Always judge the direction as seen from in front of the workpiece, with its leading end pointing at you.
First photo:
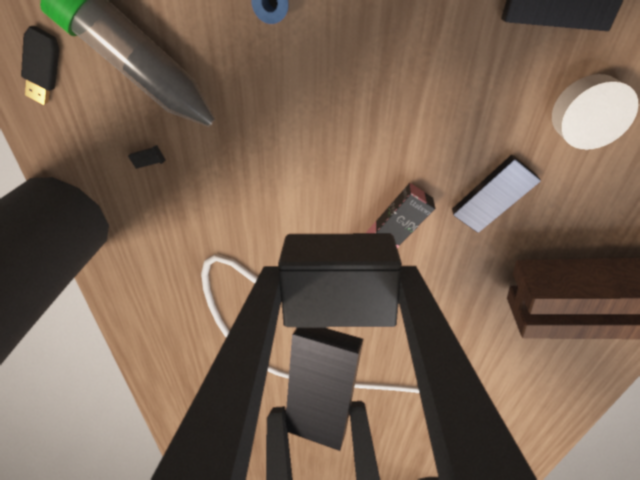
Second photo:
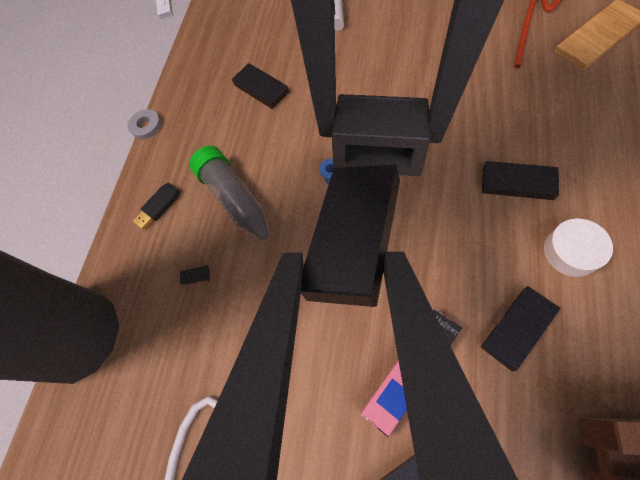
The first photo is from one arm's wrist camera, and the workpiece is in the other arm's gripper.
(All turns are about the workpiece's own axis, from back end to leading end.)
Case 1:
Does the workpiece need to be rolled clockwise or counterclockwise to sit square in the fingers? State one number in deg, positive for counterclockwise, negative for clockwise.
+16
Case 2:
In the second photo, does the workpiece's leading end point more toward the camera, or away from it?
Away
